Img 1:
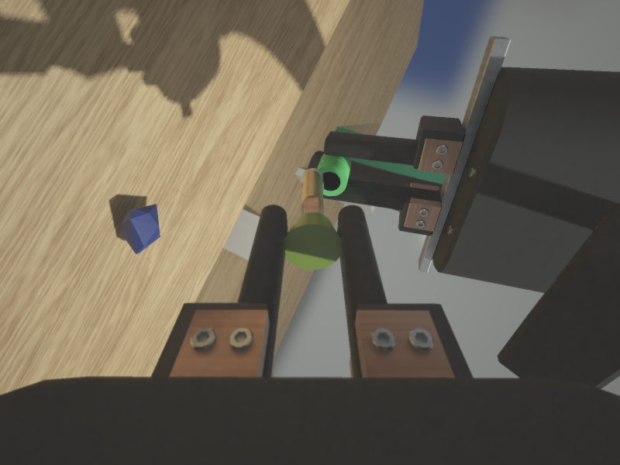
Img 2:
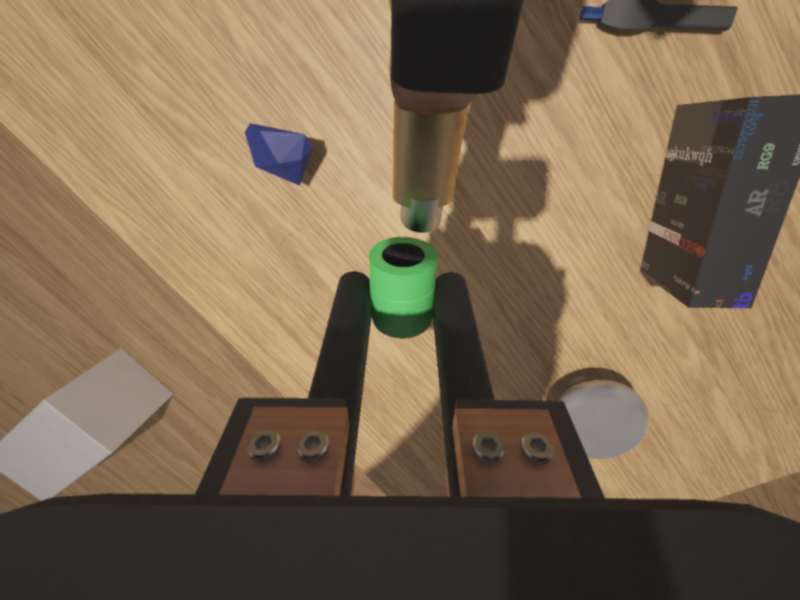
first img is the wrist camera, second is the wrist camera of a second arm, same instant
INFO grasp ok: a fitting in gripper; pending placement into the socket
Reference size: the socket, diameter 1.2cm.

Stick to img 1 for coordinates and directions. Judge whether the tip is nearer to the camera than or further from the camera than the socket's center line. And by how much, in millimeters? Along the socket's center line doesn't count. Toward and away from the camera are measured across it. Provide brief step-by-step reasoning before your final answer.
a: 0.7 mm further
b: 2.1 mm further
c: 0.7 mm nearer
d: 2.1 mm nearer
Img 1: tip at (312, 177), socket at (329, 181)
Img 2: tip at (420, 219), socket at (403, 254)
Let g be the gap along the axis, d the offset away from img 1's camera, and s the offset to the right in img 1
s ≈ -9.5 mm
In img 1 it looks 0.7 mm out along the axis: 0.5 g + 0.87 d + 0.05 s = 0.7
In img 2 it looks 9.8 mm out along the axis: 0.83 g + 0.16 d - 0.54 s = 9.8
Solving: g = 6.0 mm, d = -2.1 mm
Answer: d
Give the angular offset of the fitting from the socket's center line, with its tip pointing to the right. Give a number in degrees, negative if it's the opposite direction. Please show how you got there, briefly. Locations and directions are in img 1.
Tip at (312, 177)
50 mm back along its center line: (312, 236)
If it were straight, that would be at (287, 236)
The difference has a component of 23.6 px to the right
At about 2.55 px/mm, that's 23.6 / 2.55 = 9.3 mm
Its back end leans asin(9.3 / 50) = 11° that way, so its tip points to the left
Answer: -11
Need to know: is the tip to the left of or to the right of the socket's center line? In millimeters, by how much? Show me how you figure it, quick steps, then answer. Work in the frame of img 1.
Tip at (312, 177), socket at (329, 181)
Gap along the axis ≈ 6.1 mm
Pushed straight in, it lands at (314, 172)
Its miss has a component of 17.2 px to the left
Scale that way ≈ 1.82 px/mm
Offset = 17.2 / 1.82 = 9.5 mm
Answer: Left, 9.5 mm
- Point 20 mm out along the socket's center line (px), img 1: (323, 200)
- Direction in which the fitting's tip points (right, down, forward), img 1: [0.00, -0.59, 0.81]
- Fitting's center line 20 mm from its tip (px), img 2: (426, 155)
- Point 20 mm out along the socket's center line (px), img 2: (404, 185)
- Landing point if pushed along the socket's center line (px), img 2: (419, 238)
